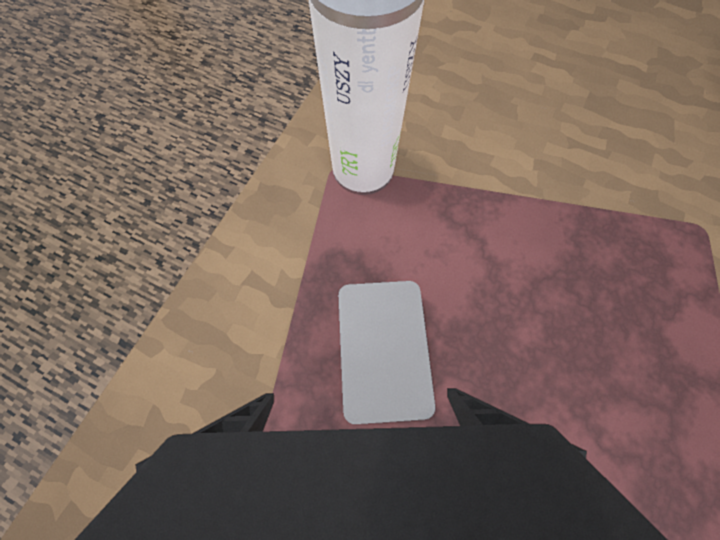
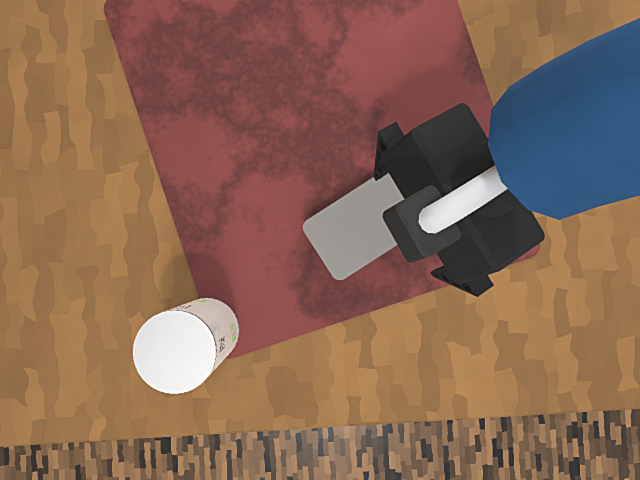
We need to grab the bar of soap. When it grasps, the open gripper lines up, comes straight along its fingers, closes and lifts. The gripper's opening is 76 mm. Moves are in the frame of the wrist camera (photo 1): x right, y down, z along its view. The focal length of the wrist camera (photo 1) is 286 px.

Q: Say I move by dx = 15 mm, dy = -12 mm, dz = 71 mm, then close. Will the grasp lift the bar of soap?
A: Yes.

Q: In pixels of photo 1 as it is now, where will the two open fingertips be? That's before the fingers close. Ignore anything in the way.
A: (327, 333) and (437, 330)

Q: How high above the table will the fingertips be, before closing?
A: 14 mm
